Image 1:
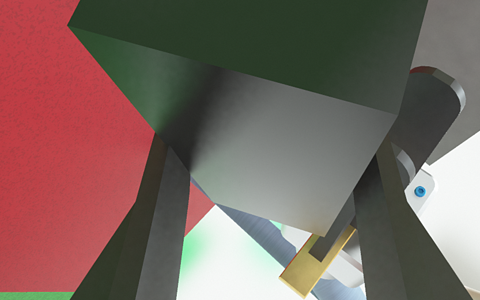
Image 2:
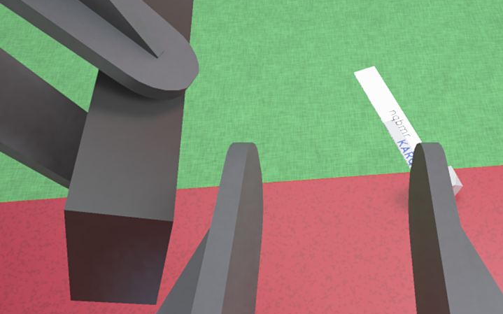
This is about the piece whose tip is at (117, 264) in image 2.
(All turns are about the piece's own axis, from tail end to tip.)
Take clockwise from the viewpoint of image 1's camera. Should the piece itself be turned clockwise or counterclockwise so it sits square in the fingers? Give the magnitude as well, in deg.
counterclockwise, 18°

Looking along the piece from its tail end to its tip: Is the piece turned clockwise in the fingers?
yes

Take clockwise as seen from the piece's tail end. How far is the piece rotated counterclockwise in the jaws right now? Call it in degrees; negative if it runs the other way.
-18

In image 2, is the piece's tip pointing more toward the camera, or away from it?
toward

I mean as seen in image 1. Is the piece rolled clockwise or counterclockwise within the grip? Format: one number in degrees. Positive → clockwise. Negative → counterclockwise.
18
